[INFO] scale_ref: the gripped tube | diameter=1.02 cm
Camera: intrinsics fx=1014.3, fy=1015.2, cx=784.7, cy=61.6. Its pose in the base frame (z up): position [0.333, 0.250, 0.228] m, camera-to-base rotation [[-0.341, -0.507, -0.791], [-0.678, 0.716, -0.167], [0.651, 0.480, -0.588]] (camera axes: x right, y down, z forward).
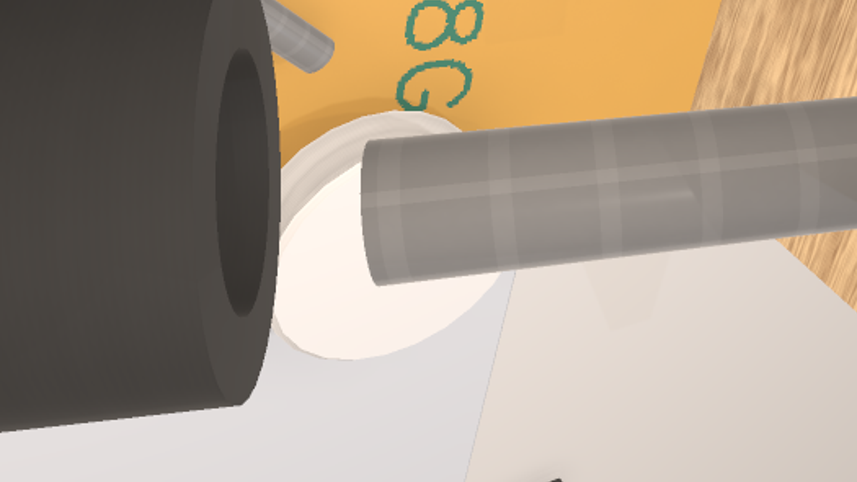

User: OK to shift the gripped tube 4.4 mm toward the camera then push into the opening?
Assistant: Not yet. That move goes the wrong way. Tilt the gripped tube's rear end 3° down in the image and 6° away from the camera, pivoting on its tip. Shift the gripped tube 4.4 mm away from the camera. Then push it straight in.

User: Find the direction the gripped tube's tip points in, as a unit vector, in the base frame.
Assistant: [0.47, 0.75, -0.46]

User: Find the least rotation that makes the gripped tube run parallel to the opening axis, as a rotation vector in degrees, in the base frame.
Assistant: [1, -3, -5]

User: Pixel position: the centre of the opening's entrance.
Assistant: (245, 180)

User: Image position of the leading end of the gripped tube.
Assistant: (375, 212)

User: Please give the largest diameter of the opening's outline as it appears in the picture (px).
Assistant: 270 px

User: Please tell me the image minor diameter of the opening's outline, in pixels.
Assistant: 53 px

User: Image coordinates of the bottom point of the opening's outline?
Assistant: (245, 317)

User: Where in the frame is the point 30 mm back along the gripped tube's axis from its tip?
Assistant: (791, 169)

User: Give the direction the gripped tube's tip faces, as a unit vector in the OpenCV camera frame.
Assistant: [-0.97, 0.08, -0.22]

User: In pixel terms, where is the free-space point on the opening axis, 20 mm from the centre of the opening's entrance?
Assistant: (532, 166)

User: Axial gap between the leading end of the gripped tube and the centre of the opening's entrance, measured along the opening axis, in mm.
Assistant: 8.9 mm

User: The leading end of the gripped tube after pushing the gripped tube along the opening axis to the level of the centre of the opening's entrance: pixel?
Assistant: (232, 221)

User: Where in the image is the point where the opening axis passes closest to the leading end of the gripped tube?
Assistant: (379, 174)

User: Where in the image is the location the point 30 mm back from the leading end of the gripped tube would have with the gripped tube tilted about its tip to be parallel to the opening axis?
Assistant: (782, 187)
